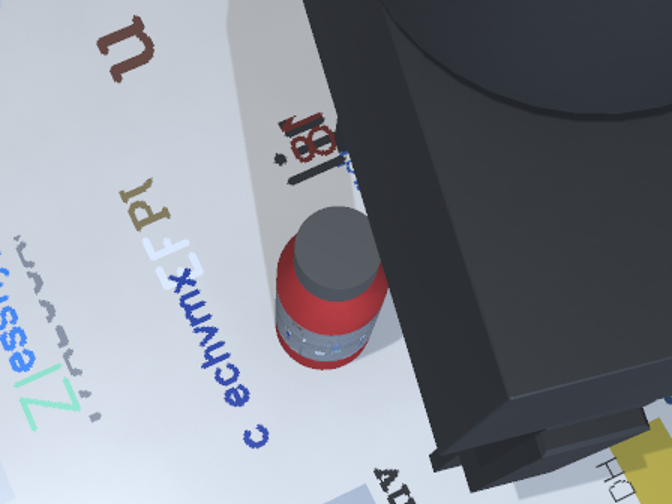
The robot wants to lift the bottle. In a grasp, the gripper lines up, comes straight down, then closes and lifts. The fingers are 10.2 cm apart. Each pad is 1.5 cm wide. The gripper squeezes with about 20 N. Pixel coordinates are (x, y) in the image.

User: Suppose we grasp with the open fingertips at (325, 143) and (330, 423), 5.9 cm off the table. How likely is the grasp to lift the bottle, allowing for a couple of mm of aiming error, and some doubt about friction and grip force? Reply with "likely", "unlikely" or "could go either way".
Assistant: likely
